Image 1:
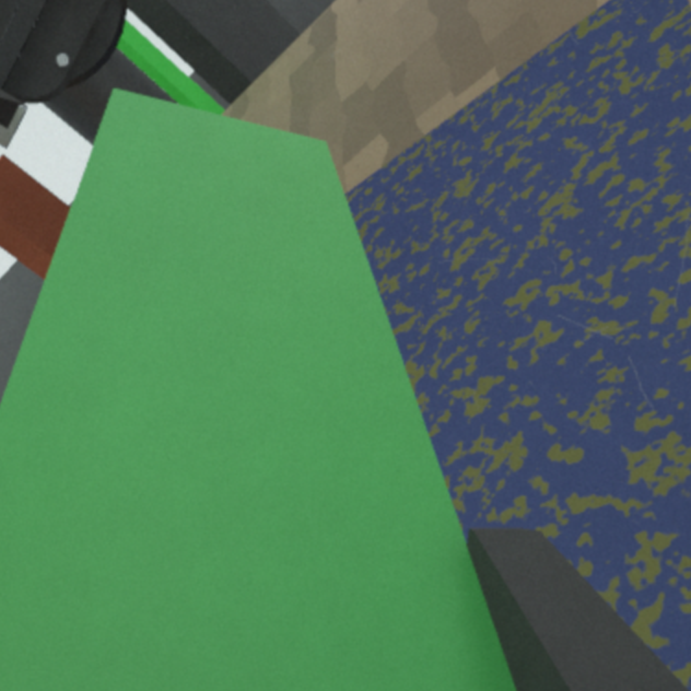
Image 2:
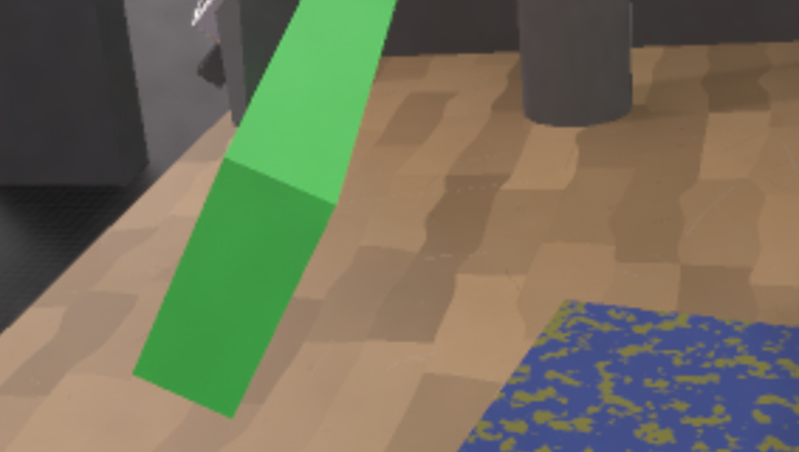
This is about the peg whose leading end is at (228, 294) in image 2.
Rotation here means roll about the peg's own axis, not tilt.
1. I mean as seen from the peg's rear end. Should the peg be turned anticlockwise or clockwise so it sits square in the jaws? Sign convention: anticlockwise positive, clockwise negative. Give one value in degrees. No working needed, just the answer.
14

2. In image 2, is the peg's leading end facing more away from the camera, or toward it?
toward

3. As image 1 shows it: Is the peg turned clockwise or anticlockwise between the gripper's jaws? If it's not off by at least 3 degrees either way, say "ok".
clockwise

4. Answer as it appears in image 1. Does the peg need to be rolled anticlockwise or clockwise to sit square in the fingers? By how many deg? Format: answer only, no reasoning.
14 degrees anticlockwise
